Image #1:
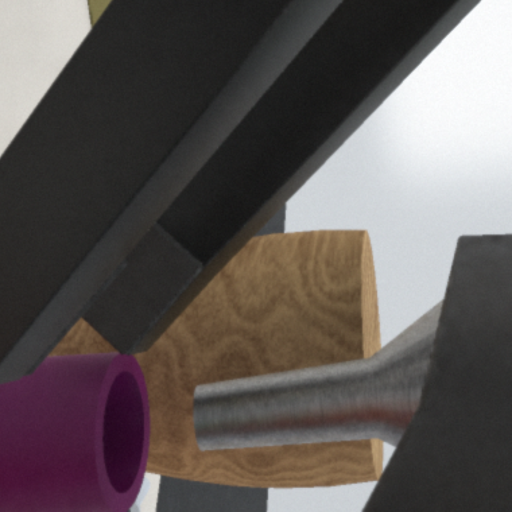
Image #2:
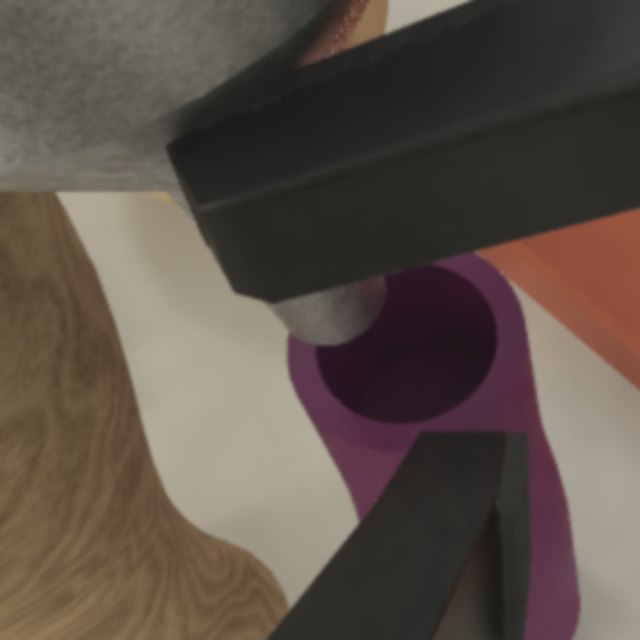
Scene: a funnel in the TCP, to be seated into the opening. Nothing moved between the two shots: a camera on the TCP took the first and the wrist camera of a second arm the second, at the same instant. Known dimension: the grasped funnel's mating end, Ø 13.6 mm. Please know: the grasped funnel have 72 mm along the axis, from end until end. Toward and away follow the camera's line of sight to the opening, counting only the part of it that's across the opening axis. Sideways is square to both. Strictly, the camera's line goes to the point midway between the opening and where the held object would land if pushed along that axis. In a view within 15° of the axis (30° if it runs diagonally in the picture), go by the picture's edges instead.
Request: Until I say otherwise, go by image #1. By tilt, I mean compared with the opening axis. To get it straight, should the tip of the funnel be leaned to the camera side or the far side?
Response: Lean it 4° to the far side.

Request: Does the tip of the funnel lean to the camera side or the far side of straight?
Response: It leans to the camera side, by 4°.

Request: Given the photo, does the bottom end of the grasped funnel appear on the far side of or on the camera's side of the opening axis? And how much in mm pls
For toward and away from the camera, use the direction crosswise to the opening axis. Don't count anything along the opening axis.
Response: far side, 5.4 mm

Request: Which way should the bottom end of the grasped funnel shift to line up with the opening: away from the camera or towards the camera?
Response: towards

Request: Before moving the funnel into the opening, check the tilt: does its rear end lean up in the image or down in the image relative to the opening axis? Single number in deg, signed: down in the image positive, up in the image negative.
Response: -3

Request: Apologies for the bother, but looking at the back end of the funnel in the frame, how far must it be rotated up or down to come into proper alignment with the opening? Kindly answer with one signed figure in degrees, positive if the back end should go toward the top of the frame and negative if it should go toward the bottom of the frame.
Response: -3°
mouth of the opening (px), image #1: [124, 430]
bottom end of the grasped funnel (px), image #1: [200, 417]
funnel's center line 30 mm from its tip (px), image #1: [375, 397]
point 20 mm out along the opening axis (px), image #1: [245, 424]
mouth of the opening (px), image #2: [406, 340]
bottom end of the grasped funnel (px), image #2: [331, 295]
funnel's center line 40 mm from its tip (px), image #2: [162, 26]
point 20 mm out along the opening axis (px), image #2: [371, 237]
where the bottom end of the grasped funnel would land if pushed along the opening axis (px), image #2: [354, 347]
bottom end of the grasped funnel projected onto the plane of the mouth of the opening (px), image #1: [136, 421]
